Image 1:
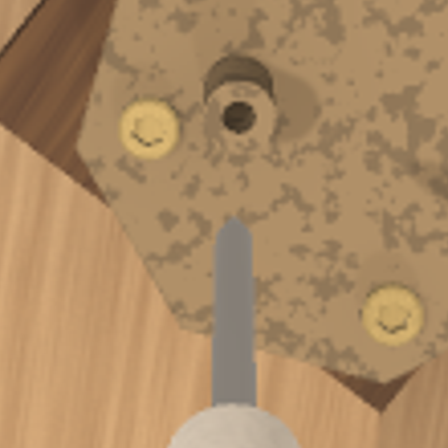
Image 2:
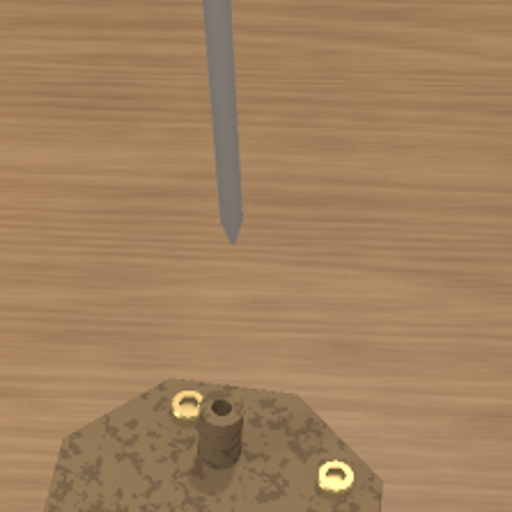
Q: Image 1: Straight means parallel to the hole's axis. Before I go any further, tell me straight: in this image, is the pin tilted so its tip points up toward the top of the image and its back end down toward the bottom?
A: Yes

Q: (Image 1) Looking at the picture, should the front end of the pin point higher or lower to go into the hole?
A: lower
